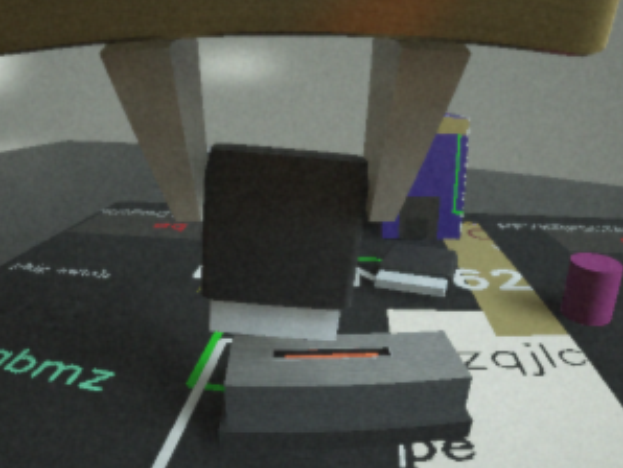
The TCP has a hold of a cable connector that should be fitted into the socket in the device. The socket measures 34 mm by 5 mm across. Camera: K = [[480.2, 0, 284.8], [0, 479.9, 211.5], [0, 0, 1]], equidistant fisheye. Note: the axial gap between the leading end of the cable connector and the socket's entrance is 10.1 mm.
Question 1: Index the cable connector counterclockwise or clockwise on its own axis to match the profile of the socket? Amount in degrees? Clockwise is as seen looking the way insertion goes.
counterclockwise, 0.6°

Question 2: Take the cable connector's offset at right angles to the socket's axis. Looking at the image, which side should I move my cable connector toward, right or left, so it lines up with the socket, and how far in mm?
Right, 16.6 mm

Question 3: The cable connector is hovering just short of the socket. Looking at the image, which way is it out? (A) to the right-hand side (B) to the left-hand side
B

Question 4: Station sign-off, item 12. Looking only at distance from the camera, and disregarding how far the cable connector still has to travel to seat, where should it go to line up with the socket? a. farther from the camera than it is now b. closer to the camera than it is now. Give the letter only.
a

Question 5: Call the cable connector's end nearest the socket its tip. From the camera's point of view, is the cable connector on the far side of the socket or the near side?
The near side

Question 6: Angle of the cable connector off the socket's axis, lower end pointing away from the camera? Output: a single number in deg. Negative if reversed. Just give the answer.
2.6

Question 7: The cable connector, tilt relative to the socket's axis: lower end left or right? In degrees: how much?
left, 5.2°
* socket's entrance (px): [332, 353]
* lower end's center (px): [272, 332]
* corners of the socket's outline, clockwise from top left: [273, 349], [387, 347], [391, 356], [272, 358]
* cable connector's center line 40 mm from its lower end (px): [286, 188]
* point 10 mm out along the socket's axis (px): [333, 323]
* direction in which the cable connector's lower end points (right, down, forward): [-0.09, 0.95, 0.30]
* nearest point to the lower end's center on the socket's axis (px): [333, 322]
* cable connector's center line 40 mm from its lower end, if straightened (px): [271, 185]
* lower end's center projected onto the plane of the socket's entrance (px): [273, 363]
